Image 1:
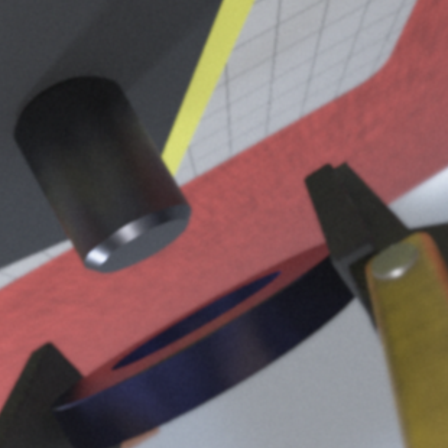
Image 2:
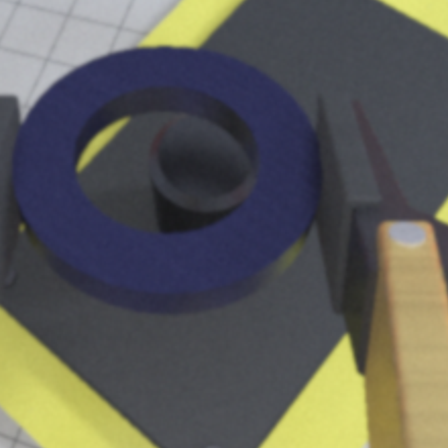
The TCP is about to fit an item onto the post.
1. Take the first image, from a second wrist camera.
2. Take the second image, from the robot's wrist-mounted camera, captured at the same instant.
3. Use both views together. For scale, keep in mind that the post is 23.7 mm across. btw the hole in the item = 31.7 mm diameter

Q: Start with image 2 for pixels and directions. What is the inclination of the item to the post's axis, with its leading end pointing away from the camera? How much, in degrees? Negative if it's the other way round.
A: -9.7
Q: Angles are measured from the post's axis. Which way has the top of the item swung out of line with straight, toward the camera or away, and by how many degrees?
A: Away from the camera, 9.7°
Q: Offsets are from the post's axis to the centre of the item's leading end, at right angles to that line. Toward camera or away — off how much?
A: 14.6 mm toward the camera.
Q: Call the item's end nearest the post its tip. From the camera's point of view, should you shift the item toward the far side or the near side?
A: The far side
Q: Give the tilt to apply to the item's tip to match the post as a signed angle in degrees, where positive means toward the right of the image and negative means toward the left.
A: +4.0°
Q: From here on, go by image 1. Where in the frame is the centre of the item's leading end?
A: [196, 318]
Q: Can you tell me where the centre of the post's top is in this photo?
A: [144, 247]
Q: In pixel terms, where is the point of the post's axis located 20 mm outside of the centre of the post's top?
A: [195, 336]
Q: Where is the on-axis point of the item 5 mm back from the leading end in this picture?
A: [211, 345]
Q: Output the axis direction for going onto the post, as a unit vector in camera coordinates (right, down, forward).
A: [-0.50, -0.85, 0.13]
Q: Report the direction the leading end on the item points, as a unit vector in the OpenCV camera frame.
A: [-0.49, -0.87, -0.05]
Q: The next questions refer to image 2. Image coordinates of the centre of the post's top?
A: [205, 154]
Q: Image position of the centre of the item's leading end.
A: [165, 179]
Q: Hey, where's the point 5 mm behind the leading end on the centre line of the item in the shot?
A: [165, 162]
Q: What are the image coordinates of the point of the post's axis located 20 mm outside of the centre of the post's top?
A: [205, 103]
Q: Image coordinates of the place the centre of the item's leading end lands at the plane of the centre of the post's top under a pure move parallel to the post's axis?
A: [169, 222]
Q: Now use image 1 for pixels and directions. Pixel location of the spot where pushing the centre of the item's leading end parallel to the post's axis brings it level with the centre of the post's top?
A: [140, 221]
